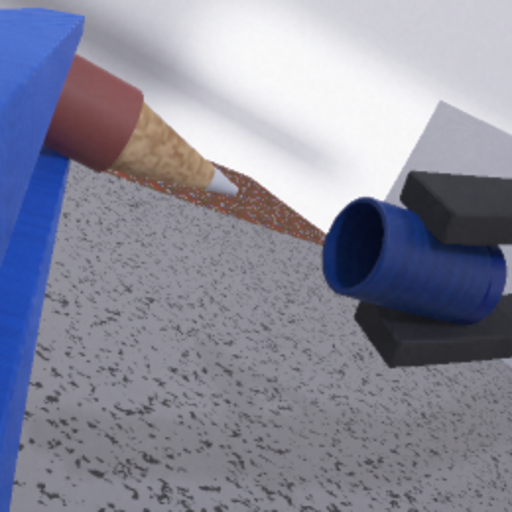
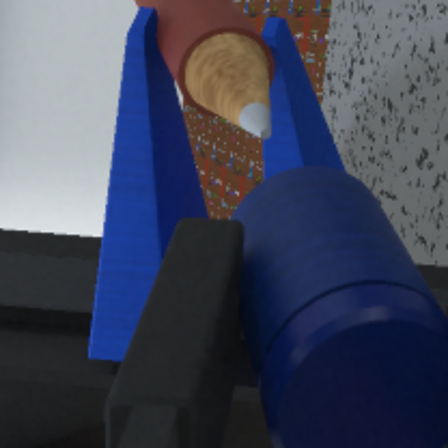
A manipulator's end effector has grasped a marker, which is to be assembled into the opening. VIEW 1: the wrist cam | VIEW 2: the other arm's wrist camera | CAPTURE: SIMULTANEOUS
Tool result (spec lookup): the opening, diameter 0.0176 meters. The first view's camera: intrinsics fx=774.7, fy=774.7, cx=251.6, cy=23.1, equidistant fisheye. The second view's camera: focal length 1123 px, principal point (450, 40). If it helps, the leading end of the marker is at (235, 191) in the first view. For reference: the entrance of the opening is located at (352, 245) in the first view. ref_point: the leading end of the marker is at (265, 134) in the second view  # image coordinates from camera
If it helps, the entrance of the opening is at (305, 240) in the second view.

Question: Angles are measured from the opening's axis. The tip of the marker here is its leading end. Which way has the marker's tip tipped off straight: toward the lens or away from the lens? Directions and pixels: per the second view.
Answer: Away from the lens, by 5°.
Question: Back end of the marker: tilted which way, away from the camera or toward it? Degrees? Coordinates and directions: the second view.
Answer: Toward the camera, 5°
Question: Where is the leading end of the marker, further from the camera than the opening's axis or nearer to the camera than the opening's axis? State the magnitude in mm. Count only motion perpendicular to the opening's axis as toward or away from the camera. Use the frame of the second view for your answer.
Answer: Nearer, 4.1 mm
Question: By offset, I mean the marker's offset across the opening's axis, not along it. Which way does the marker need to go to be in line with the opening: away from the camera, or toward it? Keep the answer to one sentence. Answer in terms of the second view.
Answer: It needs to go away from the camera.
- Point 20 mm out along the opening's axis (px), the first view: (268, 217)
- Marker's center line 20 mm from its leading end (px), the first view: (141, 143)
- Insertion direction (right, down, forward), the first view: [0.83, 0.39, 0.41]
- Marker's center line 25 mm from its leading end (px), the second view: (226, 72)
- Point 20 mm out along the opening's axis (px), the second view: (279, 176)
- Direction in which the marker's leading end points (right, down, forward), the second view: [0.39, 0.33, -0.86]
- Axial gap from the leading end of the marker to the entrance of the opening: 26.3 mm
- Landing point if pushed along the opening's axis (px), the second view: (298, 211)
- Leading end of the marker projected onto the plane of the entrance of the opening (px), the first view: (347, 229)
